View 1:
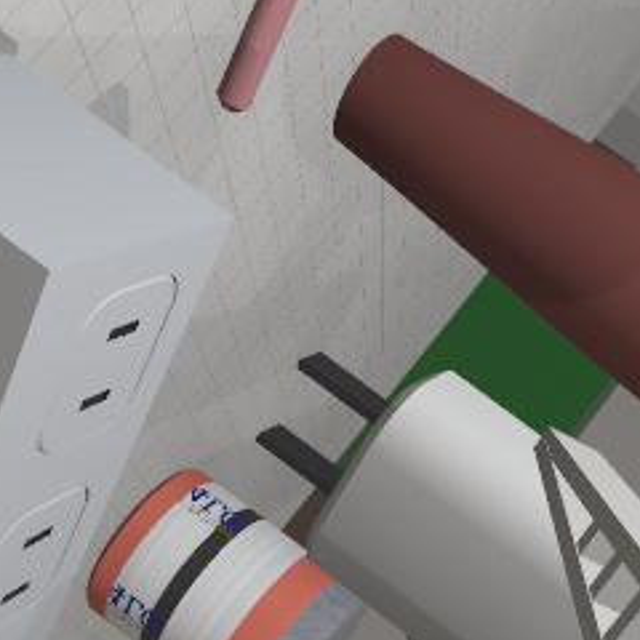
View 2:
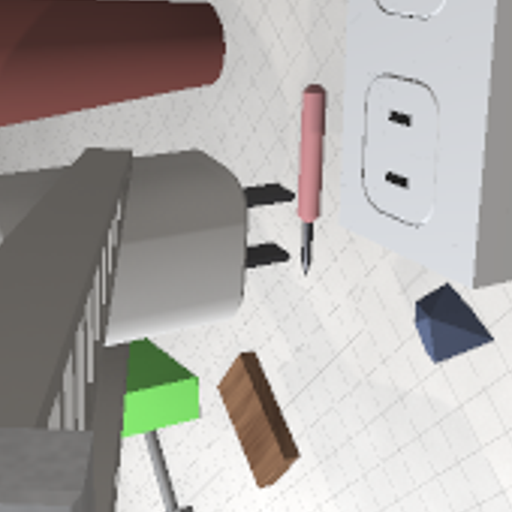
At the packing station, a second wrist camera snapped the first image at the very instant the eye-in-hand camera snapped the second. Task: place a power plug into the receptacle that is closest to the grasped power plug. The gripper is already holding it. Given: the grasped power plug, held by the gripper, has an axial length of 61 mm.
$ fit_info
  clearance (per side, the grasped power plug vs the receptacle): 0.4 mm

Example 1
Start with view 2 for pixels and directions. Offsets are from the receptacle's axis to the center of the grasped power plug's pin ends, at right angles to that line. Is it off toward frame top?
No

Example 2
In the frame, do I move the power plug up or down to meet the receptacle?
up

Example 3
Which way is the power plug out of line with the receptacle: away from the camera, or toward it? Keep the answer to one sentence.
It is out of line away from the camera.

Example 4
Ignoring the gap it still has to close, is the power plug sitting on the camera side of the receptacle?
No

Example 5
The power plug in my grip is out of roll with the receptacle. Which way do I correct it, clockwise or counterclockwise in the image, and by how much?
Counterclockwise, by 5°.
